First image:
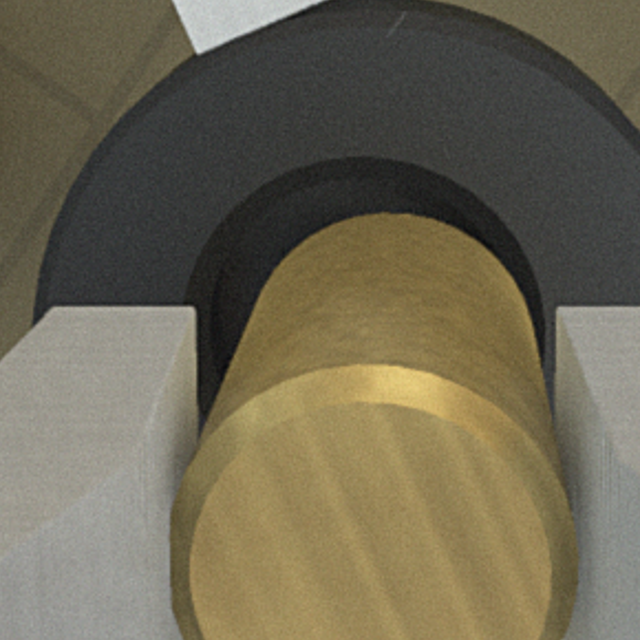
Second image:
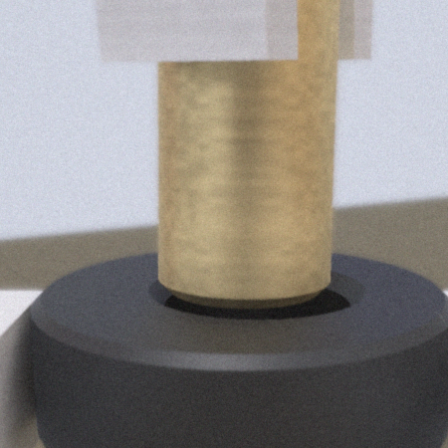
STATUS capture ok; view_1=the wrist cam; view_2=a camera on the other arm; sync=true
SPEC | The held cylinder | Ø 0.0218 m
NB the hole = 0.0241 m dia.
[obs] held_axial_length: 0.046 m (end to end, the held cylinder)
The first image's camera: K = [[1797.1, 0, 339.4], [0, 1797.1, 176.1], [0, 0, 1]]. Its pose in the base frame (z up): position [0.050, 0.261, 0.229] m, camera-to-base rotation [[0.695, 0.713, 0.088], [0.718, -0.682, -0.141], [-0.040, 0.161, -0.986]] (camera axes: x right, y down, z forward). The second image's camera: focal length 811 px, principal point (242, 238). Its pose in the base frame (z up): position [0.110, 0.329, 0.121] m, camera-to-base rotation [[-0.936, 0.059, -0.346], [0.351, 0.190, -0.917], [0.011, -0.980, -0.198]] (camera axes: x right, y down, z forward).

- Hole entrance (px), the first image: (362, 336)
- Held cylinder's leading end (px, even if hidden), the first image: (391, 349)
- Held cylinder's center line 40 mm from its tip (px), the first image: (373, 537)
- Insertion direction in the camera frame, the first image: [0.04, -0.17, 0.98]
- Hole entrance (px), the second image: (257, 287)
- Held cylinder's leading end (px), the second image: (244, 288)
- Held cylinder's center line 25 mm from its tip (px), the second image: (247, 89)
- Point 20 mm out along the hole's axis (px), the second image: (257, 132)
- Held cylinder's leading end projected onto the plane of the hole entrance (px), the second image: (244, 291)
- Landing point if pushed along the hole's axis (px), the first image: (391, 348)
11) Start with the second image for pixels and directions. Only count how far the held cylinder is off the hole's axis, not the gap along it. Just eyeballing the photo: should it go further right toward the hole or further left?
It should go further right.
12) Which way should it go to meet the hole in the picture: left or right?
Right
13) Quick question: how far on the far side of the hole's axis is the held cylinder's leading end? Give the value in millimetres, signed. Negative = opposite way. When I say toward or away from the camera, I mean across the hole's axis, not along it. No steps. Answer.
-1.7
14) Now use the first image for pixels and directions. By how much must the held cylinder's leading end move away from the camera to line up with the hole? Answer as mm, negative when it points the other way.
-0.8
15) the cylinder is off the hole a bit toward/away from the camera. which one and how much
away, 0.8 mm
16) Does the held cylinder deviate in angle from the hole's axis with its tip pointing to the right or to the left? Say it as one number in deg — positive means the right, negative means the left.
1
